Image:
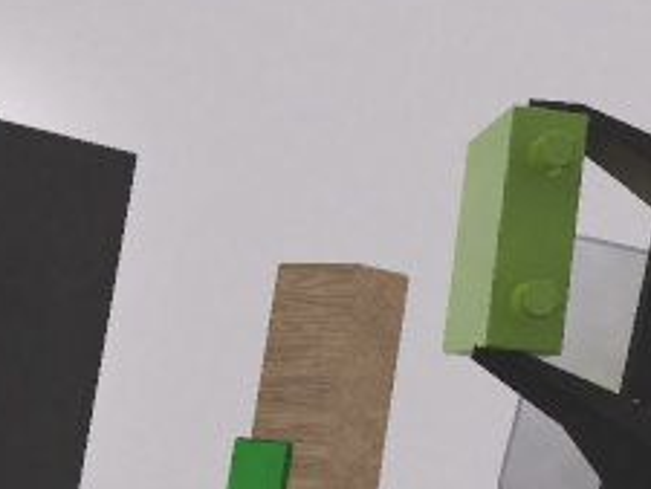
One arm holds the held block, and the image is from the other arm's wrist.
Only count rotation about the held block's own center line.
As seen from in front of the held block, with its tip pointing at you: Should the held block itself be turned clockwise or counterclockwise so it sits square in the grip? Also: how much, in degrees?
6° clockwise

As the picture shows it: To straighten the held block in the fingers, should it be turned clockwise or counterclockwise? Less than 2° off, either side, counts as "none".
Clockwise
